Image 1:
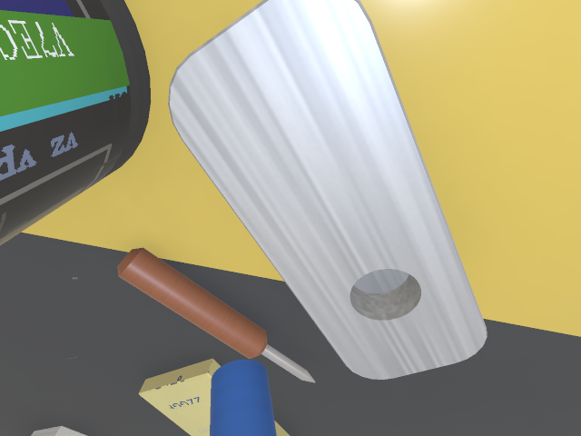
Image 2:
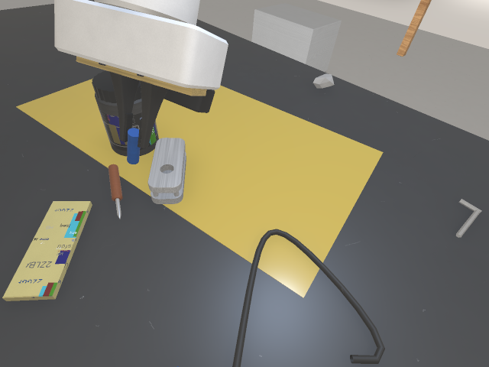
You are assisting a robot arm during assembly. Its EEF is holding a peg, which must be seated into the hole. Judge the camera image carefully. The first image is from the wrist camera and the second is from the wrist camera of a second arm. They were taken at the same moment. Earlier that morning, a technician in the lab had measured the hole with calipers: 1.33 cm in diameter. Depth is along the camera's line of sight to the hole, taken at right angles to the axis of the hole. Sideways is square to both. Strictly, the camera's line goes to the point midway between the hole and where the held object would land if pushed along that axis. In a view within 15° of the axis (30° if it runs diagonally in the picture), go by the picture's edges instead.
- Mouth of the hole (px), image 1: (385, 296)
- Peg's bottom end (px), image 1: (239, 378)
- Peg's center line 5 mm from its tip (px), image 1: (241, 404)
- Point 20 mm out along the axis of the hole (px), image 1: (413, 402)
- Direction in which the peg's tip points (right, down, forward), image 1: [-0.20, -0.48, 0.86]
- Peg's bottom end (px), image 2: (133, 160)
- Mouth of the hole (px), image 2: (167, 168)
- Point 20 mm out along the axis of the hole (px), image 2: (164, 152)
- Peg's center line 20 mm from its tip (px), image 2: (133, 145)
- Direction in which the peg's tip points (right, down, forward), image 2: [-0.33, 0.59, 0.74]
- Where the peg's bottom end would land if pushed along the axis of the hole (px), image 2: (135, 167)
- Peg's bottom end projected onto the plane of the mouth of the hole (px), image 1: (249, 335)

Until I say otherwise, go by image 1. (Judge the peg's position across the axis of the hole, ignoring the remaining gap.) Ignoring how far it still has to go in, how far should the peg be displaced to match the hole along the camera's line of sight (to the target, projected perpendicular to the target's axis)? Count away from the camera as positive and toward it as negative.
-13.2 mm

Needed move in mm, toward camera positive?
13.2 mm

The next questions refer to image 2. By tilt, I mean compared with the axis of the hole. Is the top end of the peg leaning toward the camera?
Yes

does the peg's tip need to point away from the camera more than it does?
no

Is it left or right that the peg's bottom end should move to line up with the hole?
Right

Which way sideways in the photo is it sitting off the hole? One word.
left
